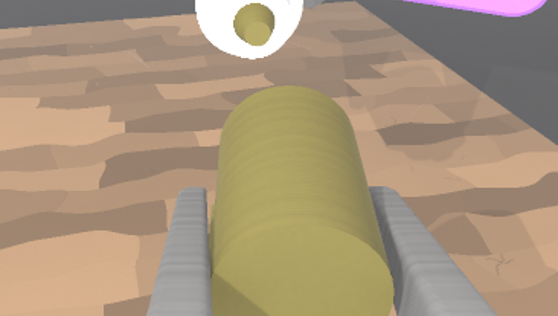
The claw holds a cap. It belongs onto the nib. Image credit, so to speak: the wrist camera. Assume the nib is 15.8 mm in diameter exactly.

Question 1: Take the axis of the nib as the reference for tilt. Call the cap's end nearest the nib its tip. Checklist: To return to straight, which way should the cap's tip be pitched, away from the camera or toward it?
The tip should be pitched 2° toward the camera.

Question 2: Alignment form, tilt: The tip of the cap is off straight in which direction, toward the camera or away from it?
The tip is off straight by 2° away from the camera.

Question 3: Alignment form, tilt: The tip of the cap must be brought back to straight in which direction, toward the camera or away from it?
The tip must be brought back 2° toward the camera.

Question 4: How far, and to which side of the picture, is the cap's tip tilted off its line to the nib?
5° to the right

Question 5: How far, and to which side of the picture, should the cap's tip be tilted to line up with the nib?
5° to the left

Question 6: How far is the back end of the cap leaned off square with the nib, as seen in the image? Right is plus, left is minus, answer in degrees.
-5°

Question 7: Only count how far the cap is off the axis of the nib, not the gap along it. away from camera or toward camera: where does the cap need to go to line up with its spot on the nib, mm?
toward camera, 6.3 mm
